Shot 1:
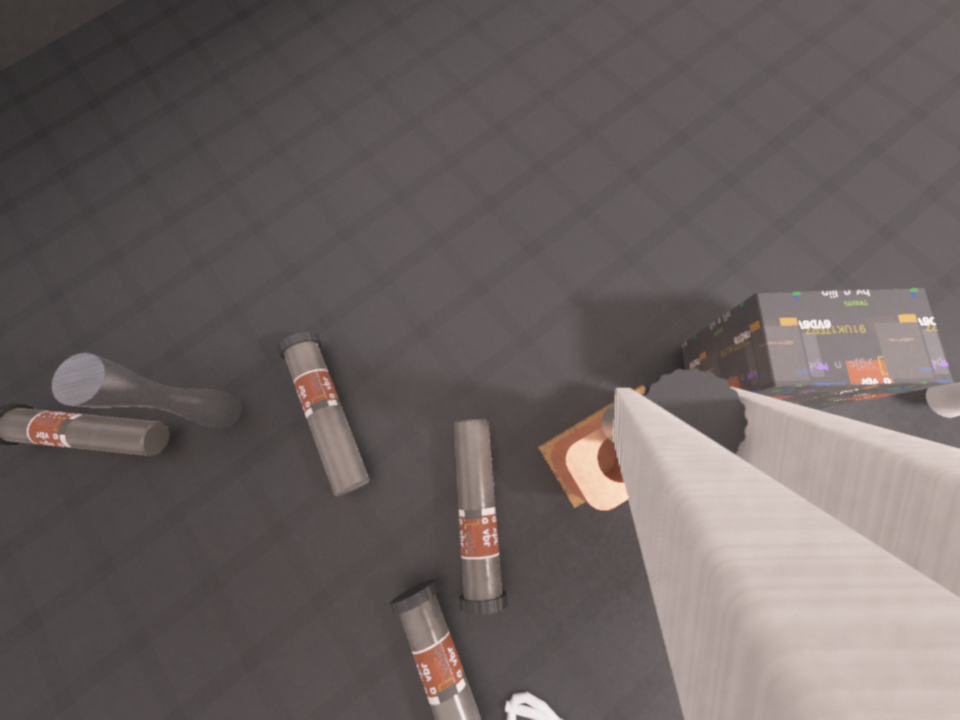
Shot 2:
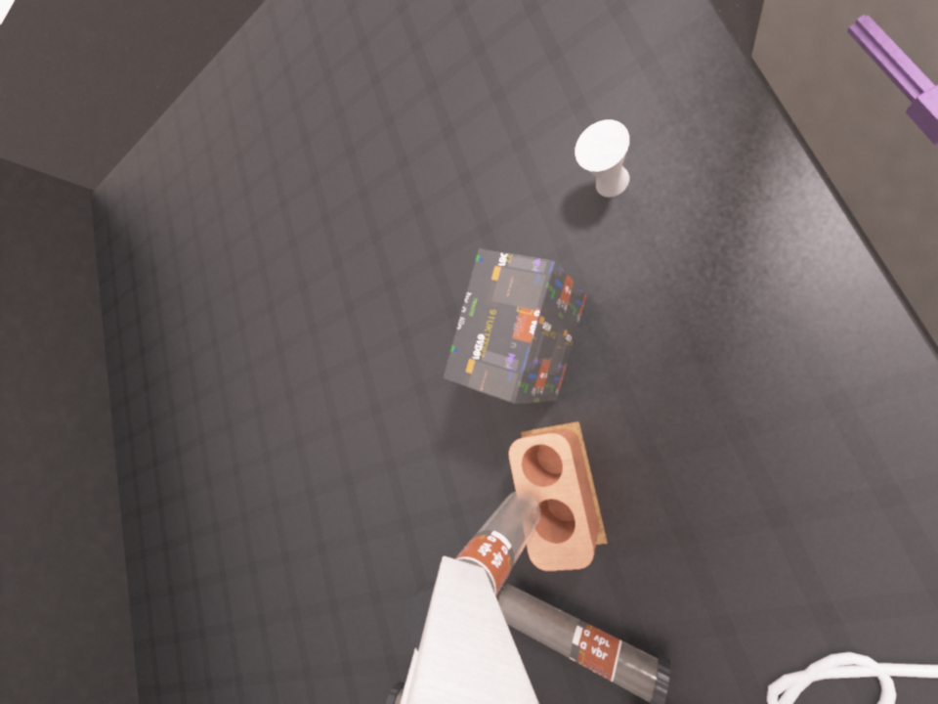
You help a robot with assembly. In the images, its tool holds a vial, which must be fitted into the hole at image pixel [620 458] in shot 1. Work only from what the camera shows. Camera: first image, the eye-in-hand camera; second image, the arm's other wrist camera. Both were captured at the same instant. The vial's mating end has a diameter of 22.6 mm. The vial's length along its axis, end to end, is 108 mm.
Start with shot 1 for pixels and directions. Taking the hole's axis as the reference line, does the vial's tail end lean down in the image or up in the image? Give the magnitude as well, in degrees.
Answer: 1 deg down
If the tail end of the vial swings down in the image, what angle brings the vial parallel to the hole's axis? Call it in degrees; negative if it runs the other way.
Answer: -1
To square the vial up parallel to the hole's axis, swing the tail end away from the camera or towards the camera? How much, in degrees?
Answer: 9 deg away
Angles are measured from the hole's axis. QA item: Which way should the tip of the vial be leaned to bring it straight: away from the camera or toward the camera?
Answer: The tip should be leaned 9° toward the camera.
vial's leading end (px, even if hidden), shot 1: (623, 423)
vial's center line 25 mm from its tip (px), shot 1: (632, 422)
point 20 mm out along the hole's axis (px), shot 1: (634, 461)
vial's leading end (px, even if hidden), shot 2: (522, 509)
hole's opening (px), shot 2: (553, 520)
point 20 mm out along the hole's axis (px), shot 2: (547, 530)
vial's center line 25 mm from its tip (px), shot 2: (509, 527)
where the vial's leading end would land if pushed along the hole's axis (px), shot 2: (524, 507)
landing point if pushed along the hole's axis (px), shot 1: (619, 424)
